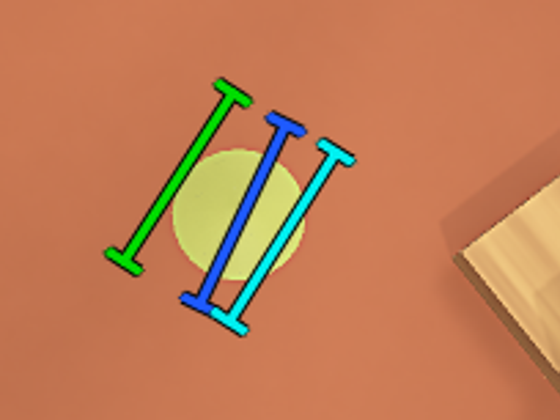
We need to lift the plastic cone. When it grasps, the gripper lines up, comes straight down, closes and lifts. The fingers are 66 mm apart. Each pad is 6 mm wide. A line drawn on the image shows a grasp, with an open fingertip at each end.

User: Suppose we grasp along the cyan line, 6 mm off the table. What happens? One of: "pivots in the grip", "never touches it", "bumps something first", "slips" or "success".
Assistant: never touches it
